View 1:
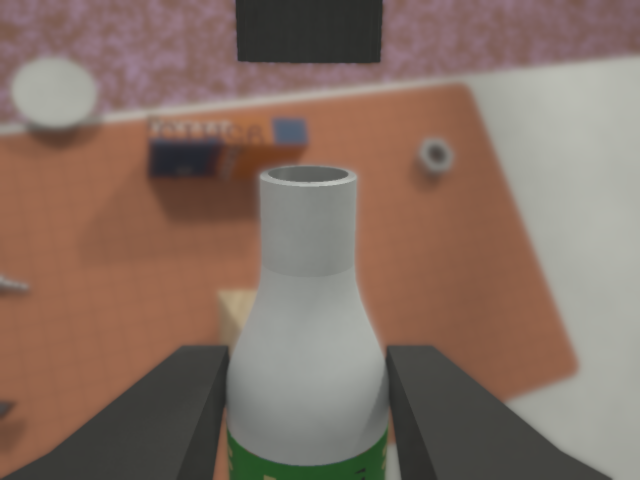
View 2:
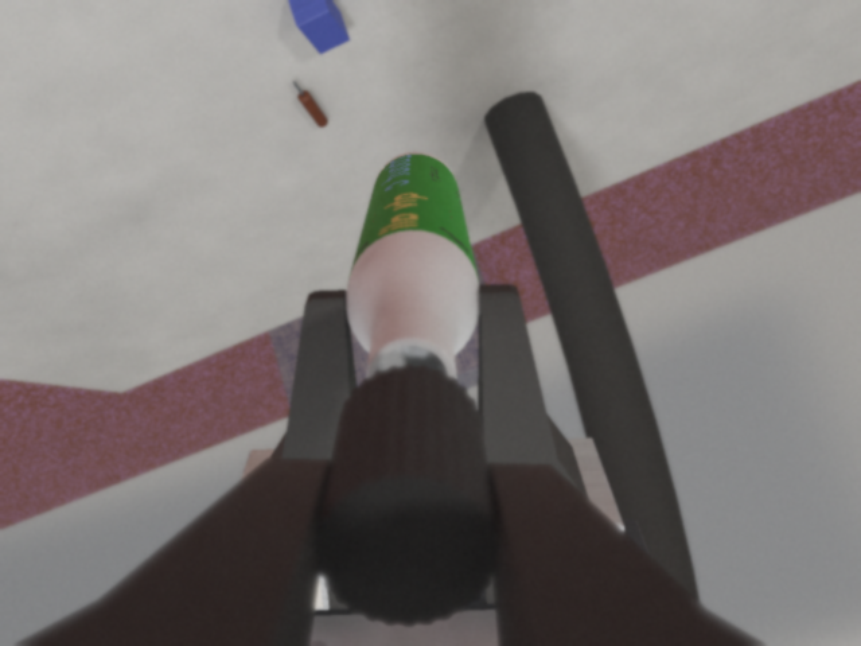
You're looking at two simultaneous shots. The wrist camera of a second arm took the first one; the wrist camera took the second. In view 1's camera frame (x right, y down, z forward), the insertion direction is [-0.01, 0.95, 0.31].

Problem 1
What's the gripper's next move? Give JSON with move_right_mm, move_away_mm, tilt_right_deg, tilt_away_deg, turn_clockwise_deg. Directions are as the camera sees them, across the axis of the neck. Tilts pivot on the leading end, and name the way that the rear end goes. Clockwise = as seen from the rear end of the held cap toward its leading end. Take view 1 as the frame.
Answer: {"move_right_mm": 0.0, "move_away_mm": 0.0, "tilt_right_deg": 0, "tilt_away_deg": 0, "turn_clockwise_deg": 0}
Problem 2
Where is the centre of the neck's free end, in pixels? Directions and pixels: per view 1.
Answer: (308,173)
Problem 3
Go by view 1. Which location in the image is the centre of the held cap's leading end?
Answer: (309,62)
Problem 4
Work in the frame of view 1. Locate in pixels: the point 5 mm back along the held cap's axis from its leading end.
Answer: (309,15)
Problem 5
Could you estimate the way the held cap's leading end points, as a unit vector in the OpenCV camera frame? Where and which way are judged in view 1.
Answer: [-0.01, 0.95, 0.31]
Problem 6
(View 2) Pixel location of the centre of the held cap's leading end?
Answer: (410,428)
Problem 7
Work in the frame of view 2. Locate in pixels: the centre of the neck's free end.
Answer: (411,380)
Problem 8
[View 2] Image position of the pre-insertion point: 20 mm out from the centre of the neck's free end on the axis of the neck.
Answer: (409,461)
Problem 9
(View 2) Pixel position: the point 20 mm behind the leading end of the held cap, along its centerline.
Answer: (407,536)
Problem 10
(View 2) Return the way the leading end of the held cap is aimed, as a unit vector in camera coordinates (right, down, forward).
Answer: [-0.01, -0.37, 0.93]
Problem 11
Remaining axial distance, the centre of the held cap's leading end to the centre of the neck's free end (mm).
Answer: 13 mm
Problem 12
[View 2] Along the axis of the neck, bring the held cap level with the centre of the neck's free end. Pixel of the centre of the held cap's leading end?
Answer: (411,380)
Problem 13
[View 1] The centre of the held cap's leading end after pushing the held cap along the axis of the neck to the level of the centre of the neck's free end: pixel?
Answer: (308,173)
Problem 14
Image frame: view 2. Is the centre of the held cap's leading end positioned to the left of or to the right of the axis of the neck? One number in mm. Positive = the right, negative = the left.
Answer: 0
